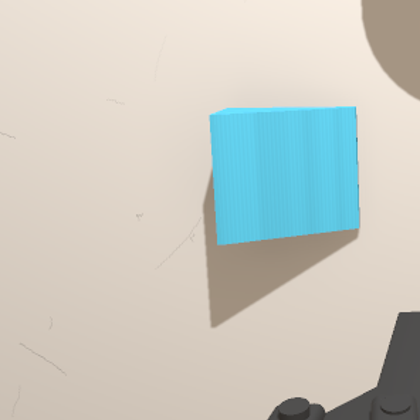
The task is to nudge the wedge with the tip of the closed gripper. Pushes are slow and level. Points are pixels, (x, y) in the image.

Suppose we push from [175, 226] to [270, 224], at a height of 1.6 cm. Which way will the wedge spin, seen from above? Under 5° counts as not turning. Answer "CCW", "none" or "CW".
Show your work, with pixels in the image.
In the image, it goes mostly right.
The center of mass is at [273, 172]. Projected to the push's height, it's at [269, 176].
The push's line passes below the center of mass.
Pushing right, below the center of mass, turns it counterclockwise.
Answer: CCW
